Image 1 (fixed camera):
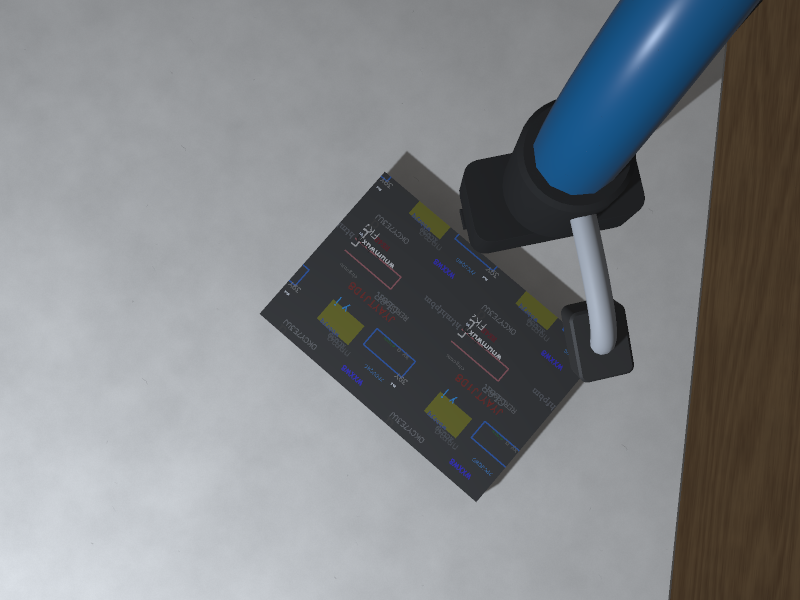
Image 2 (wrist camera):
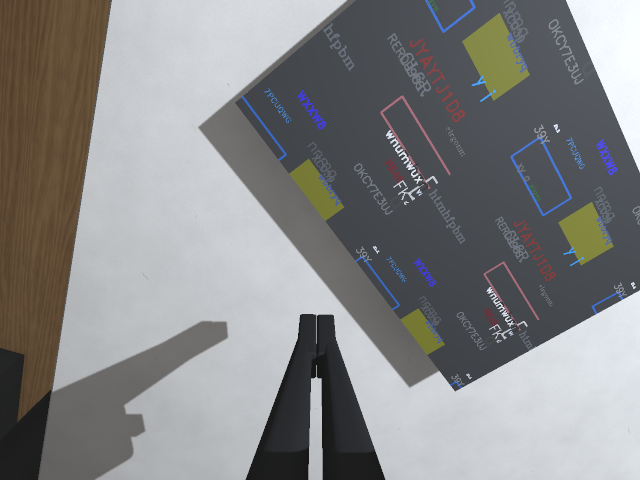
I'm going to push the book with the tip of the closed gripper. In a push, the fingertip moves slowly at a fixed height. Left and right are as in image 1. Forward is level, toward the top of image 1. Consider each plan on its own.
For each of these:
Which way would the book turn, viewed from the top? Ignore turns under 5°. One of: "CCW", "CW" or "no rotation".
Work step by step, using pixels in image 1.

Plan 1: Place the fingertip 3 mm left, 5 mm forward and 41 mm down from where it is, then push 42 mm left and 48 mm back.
Center of mass: (429, 334)
Path: (514, 232) to (460, 295)
Looking along the push, its line passes 2 mm right of the center of mass.
That leaves almost no lever to turn it.
Answer: no rotation

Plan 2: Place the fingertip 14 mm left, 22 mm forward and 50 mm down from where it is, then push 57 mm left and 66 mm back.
Center of mass: (429, 334)
Path: (499, 212) to (426, 297)
Looking along the push, its line passes 21 mm right of the center of mass.
Pushing on the right turns it counterclockwise.
Answer: CCW

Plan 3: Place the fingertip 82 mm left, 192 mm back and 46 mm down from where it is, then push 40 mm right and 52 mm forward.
Center of mass: (429, 334)
Path: (411, 494) to (464, 424)
Looking along the push, its line passes 62 mm right of the center of mass.
Pushing on the right turns it counterclockwise.
Answer: CCW

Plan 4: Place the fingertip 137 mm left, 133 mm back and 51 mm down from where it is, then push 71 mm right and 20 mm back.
Center of mass: (429, 334)
Path: (338, 414) to (432, 440)
Looking along the push, its line passes 76 mm right of the center of mass.
Pushing on the right turns it counterclockwise.
Answer: CCW

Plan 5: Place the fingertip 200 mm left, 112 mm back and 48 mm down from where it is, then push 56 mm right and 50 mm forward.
Center of mass: (429, 334)
Path: (255, 387) to (329, 321)
Looking along the push, its line passes 59 mm left of the center of mass.
Pushing on the left turns it clockwise.
Answer: CW

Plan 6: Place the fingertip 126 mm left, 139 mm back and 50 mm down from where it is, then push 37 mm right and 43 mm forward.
Center of mass: (429, 334)
Path: (352, 422) to (401, 366)
Looking along the push, its line passes 1 mm left of the center of mass.
That leaves almost no lever to turn it.
Answer: no rotation
